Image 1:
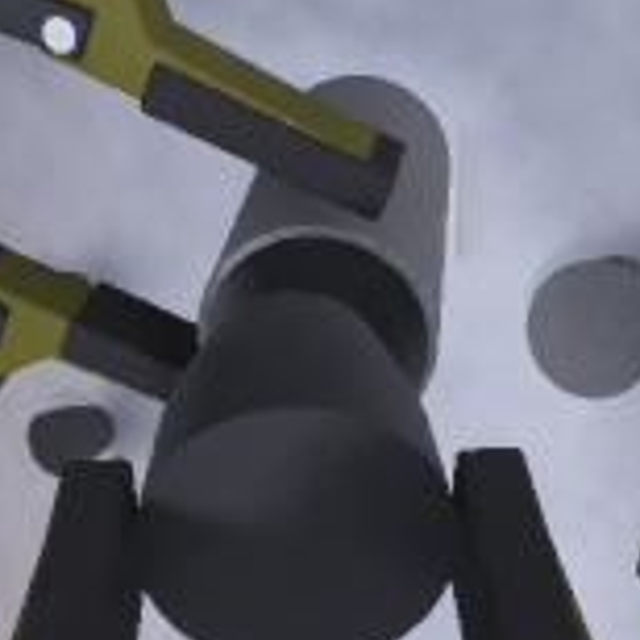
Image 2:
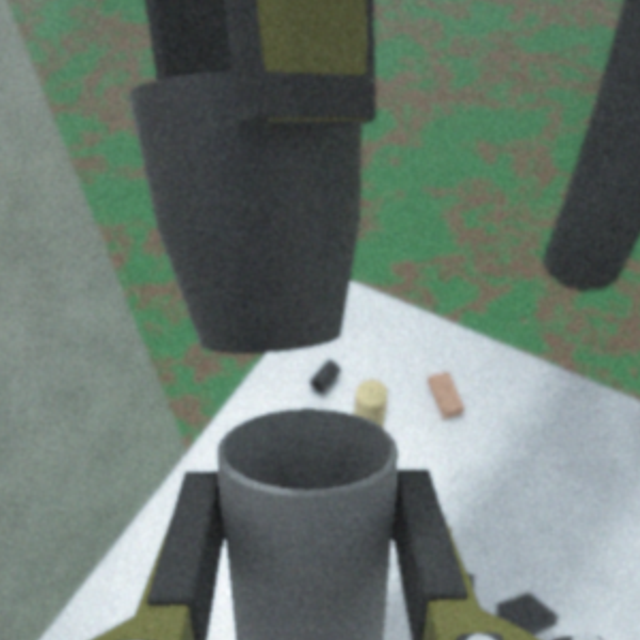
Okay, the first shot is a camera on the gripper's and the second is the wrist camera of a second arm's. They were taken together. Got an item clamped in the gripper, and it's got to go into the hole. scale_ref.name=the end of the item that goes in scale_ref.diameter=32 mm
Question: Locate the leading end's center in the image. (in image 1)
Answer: [291, 378]

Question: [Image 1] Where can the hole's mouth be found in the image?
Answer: [316, 342]

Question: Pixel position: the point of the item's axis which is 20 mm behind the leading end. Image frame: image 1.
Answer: [294, 465]

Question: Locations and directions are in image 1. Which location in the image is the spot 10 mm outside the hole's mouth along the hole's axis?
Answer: [308, 376]

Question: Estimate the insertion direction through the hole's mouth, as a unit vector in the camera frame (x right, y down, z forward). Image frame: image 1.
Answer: [0.11, -0.58, 0.81]

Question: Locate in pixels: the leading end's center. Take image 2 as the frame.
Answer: [271, 338]

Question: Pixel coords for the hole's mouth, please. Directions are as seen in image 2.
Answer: [308, 445]

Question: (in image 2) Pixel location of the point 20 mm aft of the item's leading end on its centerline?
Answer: [259, 210]

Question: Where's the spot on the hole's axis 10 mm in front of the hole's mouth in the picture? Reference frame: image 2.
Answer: [307, 398]

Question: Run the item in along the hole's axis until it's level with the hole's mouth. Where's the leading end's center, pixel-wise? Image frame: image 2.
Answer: [276, 453]

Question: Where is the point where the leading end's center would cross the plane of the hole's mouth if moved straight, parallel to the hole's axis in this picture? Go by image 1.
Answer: [312, 299]

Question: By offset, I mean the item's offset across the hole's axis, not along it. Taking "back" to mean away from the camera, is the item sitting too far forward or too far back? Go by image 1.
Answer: too far forward

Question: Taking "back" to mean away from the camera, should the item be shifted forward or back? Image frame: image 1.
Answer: back

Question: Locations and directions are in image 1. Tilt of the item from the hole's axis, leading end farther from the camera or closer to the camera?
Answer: Farther
